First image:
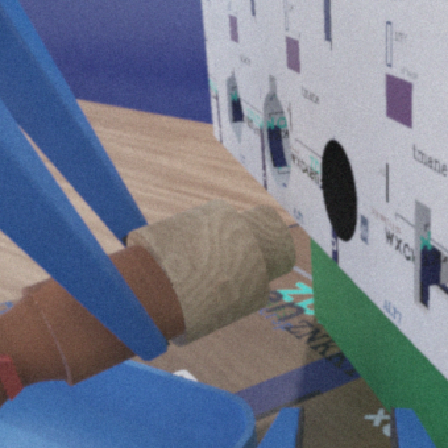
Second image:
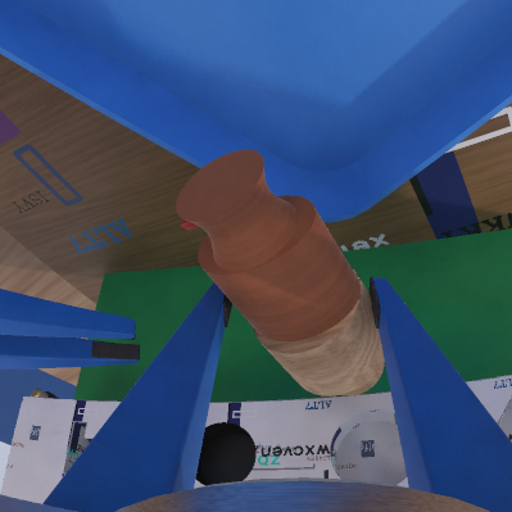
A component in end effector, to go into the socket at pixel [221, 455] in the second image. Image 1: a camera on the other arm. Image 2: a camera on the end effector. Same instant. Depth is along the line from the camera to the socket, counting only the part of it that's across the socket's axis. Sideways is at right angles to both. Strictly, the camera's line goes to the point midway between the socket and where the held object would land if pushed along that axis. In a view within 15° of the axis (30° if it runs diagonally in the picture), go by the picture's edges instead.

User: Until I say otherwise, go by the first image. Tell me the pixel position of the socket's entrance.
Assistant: (338, 191)
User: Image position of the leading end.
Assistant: (276, 238)
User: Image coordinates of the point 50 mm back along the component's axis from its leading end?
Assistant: (116, 306)
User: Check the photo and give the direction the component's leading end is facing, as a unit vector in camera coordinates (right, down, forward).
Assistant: [0.79, -0.37, 0.49]
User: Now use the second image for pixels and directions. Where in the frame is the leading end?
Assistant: (354, 368)
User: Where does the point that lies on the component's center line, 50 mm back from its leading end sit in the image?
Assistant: (287, 279)
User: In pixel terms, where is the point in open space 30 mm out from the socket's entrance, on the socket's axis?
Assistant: (187, 426)
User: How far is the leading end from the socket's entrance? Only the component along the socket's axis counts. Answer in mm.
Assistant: 3 mm
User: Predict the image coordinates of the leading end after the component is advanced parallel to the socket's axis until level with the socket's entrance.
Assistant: (355, 372)
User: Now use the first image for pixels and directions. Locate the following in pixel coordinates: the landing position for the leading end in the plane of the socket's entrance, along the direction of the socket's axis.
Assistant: (286, 236)
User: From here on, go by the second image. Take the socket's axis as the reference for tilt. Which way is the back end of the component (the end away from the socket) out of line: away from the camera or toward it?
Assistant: Away from the camera
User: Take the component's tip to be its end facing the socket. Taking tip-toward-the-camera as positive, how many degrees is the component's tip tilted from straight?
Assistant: 14 degrees
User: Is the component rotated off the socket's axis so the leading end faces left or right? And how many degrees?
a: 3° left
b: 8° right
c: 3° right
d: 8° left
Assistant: b
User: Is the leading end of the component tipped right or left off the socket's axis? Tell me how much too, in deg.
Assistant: Right, 8°
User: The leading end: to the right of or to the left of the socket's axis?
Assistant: Right
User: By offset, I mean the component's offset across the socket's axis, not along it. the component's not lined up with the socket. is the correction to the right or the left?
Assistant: to the left
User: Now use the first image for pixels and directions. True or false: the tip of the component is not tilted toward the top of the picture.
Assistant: False
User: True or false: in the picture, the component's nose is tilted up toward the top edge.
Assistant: True
